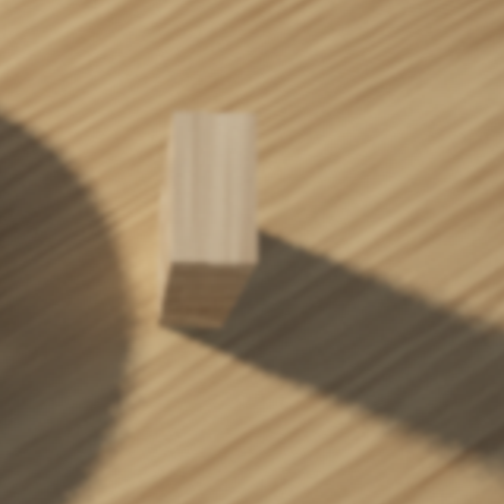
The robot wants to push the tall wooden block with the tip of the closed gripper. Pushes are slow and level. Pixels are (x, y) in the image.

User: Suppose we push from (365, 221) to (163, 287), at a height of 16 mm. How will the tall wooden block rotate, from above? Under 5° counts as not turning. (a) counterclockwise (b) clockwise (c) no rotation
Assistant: b
